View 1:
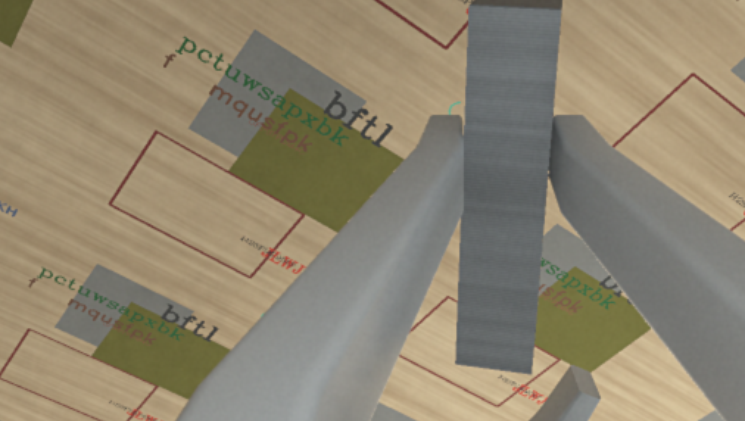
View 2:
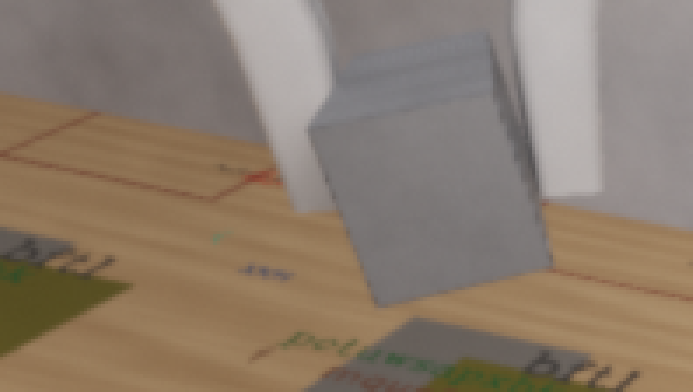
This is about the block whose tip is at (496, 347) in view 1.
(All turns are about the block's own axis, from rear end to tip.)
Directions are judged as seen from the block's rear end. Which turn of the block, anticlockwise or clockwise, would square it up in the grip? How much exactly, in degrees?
anticlockwise, 9°
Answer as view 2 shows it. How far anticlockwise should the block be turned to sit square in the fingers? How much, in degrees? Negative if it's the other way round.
-9
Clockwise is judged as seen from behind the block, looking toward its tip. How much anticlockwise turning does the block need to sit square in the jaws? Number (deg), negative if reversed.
9
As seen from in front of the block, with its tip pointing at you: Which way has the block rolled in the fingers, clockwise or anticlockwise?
anticlockwise
